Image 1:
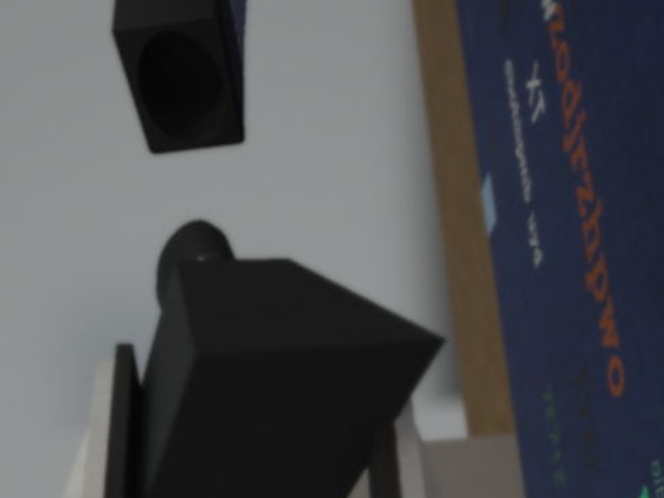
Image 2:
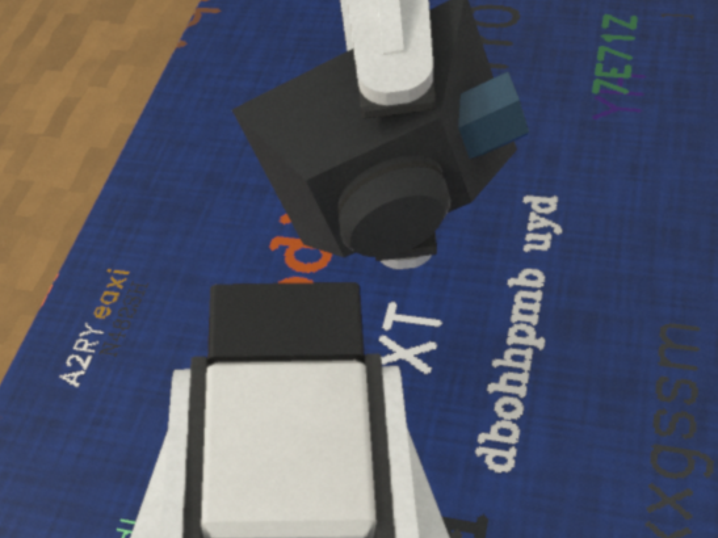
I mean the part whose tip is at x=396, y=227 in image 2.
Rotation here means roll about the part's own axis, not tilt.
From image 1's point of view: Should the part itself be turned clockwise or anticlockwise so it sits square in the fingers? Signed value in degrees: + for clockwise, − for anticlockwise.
-17

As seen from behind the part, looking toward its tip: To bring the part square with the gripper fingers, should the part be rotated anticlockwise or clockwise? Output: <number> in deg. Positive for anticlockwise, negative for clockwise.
+17
